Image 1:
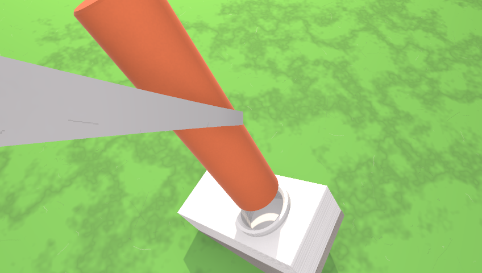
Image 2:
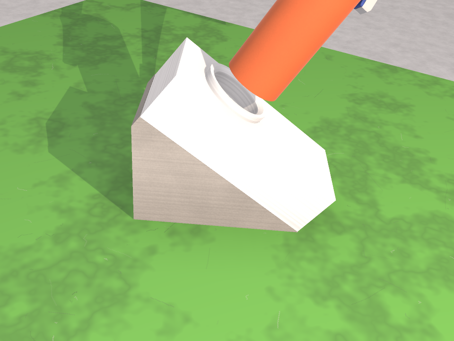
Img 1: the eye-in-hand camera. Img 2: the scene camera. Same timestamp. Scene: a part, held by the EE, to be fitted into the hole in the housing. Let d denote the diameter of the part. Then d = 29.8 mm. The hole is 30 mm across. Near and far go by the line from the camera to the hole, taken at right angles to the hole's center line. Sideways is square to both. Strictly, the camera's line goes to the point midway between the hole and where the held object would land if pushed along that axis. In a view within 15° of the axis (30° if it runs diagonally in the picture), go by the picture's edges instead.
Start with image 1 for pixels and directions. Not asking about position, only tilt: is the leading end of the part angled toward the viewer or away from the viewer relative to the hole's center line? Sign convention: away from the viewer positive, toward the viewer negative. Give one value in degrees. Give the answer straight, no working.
+4
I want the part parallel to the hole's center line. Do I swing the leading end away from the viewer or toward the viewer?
Toward
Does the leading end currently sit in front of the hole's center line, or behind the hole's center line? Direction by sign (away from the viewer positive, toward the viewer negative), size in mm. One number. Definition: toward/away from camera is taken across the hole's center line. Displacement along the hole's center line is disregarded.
+2.5
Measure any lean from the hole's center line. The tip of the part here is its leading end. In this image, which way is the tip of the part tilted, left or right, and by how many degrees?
Left, 2 degrees
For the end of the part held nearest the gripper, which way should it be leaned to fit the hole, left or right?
left
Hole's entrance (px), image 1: (259, 205)
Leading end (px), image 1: (255, 189)
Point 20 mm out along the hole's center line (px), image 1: (244, 187)
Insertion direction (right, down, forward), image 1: [0.49, 0.66, 0.57]
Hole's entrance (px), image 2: (239, 90)
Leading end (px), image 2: (253, 80)
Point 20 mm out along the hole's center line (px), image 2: (265, 62)
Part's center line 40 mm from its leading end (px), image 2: (304, 16)
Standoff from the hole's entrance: 10.3 mm
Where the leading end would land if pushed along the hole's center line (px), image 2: (239, 94)
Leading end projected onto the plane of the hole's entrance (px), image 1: (263, 198)
